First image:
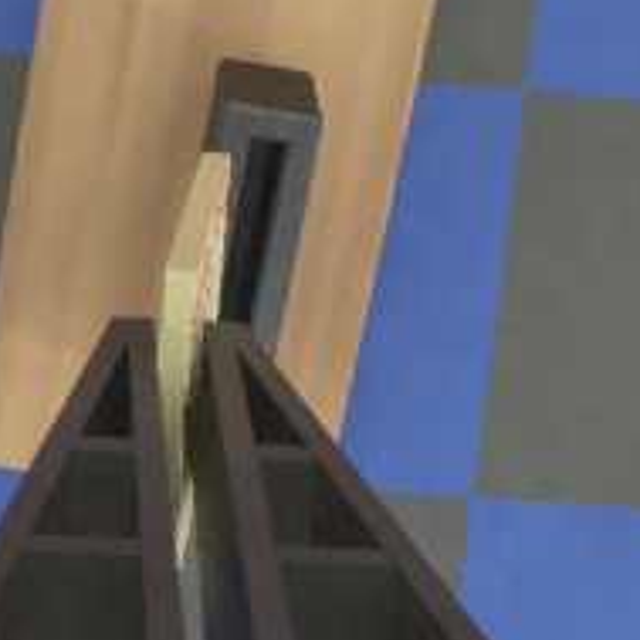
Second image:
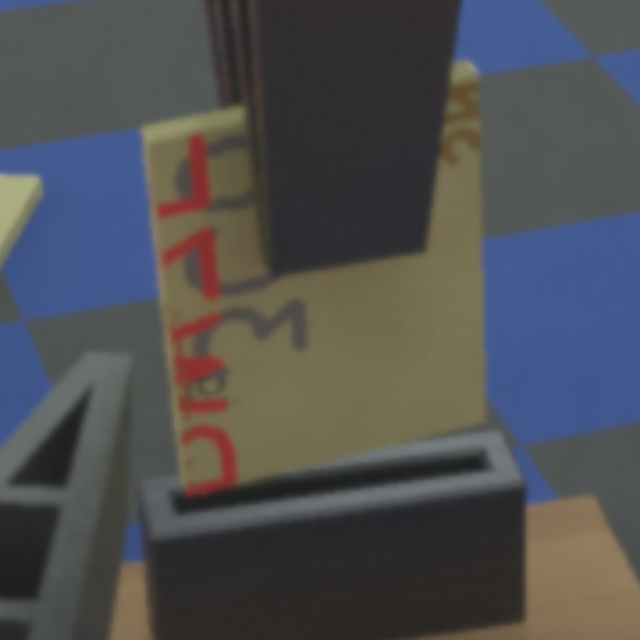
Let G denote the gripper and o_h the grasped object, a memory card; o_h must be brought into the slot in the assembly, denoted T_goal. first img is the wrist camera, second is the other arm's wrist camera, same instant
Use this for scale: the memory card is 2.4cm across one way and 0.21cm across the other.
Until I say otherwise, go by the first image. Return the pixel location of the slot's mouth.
(239, 288)

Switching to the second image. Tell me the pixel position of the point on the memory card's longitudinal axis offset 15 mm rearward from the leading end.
(324, 295)

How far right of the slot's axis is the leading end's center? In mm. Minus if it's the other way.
0

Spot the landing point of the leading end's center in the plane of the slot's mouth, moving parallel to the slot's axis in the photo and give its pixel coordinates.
(337, 500)

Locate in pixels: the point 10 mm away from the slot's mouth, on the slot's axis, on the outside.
(327, 372)

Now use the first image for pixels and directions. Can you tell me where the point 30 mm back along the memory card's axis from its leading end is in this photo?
(170, 436)

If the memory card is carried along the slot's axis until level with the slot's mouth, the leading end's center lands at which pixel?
(204, 281)

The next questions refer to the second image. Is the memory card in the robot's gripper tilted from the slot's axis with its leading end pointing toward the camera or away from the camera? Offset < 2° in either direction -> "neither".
away

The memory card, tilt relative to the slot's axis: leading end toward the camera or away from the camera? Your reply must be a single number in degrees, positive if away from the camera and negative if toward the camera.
+6

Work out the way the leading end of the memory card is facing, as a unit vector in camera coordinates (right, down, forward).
[0.02, 0.80, 0.60]

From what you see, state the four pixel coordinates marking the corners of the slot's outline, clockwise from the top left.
(173, 492), (479, 449), (488, 468), (178, 512)

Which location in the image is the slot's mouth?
(332, 480)

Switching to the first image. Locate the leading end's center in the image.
(205, 300)

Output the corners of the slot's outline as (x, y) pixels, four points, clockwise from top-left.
(250, 139), (286, 145), (228, 430), (194, 425)

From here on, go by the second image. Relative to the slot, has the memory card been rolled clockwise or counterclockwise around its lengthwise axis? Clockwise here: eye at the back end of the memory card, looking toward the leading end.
counterclockwise

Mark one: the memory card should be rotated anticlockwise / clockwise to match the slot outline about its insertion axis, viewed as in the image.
clockwise

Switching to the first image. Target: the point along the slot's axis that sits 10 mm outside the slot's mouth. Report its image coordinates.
(243, 334)

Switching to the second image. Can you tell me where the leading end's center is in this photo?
(335, 452)

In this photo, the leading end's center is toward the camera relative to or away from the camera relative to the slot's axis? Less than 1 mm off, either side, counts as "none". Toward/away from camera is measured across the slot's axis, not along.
toward

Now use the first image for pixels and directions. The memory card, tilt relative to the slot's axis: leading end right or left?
right

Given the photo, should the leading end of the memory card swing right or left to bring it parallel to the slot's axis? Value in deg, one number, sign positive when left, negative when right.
+5

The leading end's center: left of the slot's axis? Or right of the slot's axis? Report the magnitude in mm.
left, 3 mm
